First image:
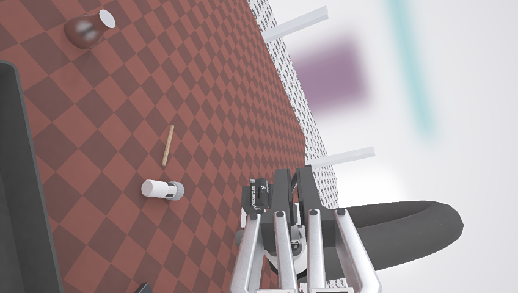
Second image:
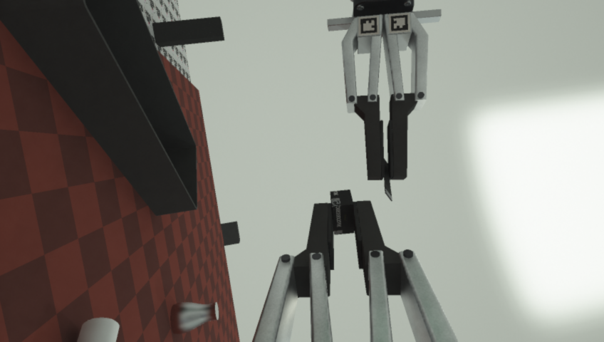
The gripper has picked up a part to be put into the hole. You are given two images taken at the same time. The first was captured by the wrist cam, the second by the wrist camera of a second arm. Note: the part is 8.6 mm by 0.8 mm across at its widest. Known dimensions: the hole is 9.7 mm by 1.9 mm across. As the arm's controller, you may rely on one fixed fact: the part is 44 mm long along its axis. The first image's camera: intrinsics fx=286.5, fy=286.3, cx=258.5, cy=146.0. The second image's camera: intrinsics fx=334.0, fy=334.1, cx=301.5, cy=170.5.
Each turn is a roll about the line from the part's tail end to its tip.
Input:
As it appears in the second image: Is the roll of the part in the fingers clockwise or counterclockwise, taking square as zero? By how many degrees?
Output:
Counterclockwise, 31 deg

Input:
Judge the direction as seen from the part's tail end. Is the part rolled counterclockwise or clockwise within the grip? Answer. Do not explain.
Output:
Clockwise

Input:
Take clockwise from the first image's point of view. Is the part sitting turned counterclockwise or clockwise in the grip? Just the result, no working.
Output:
Clockwise

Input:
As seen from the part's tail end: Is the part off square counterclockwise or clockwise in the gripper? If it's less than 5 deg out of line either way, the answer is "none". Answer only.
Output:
Clockwise

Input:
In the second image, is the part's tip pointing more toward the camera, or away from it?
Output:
Toward
